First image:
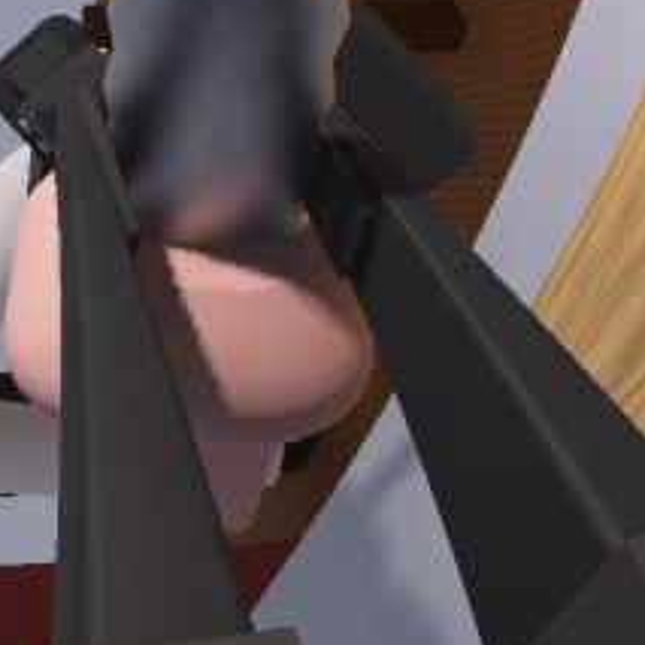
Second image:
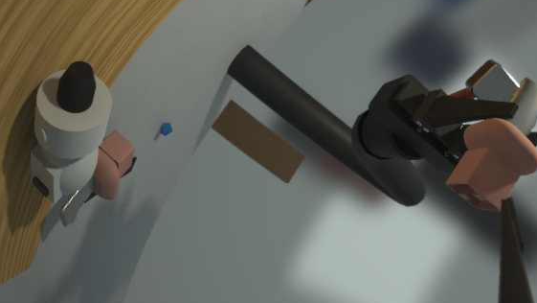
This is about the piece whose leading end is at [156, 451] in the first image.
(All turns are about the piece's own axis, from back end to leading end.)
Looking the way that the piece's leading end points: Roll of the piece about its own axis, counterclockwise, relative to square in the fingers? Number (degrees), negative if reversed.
-12
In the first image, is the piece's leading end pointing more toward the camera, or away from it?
away
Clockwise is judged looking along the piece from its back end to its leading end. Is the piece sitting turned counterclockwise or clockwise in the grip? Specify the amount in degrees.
12° clockwise
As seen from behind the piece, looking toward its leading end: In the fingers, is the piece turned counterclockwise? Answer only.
no
